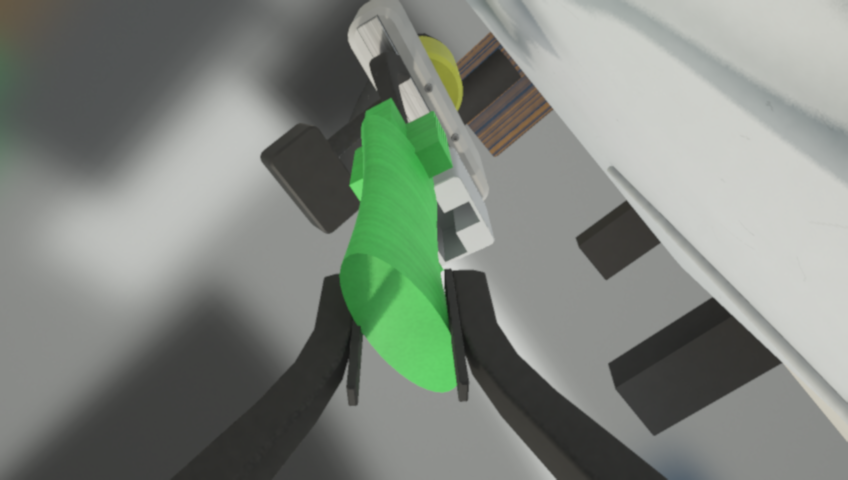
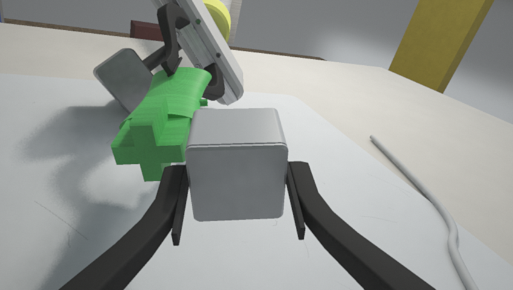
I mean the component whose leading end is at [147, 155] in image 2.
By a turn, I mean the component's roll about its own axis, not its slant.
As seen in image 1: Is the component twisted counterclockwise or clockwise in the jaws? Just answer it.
Counterclockwise
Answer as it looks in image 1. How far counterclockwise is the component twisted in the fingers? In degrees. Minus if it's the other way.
27
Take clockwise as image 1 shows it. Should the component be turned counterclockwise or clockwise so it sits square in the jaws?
Clockwise
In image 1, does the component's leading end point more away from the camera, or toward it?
Away
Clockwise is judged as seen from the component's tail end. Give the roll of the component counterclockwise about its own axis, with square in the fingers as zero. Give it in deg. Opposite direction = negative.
27
